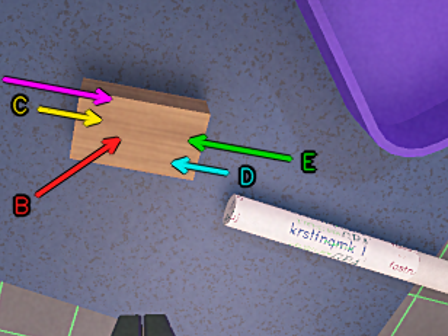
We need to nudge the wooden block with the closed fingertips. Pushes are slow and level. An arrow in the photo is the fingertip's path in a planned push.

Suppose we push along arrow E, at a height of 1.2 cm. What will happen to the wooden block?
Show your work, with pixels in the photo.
The push goes from [289, 158] to [191, 140].
In the photo, it goes mostly left.
The center of mass is at [138, 129].
The push's line passes through the center of mass.
Pushing left, through the center of mass, slides it with almost no turn.
Answer: It slides along with almost no turn.
